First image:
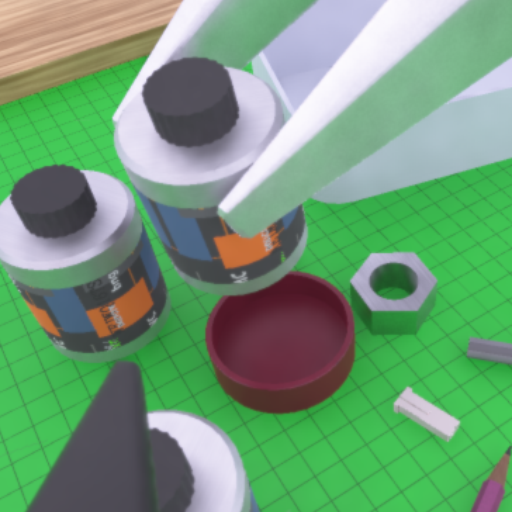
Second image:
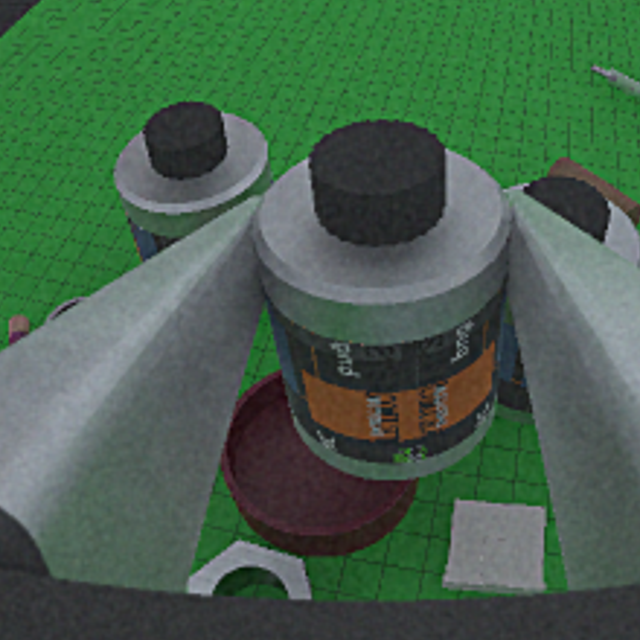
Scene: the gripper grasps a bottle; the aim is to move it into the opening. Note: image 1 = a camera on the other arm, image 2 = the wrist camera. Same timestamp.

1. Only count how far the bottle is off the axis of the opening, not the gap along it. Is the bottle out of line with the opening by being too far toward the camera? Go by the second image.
Yes
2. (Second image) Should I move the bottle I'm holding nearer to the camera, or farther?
I should move it farther.
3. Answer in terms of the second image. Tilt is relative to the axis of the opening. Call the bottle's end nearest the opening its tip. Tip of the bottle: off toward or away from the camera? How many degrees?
Toward, 6°
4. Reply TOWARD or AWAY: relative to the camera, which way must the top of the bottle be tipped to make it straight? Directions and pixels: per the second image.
TOWARD
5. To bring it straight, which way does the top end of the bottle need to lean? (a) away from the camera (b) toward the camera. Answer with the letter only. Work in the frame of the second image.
b
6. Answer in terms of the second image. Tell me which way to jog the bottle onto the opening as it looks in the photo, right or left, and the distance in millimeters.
Left, 21.5 millimeters
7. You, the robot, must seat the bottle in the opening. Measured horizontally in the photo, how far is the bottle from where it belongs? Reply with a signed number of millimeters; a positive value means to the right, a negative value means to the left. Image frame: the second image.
+21.5 mm
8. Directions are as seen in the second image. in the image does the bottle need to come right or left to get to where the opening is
left
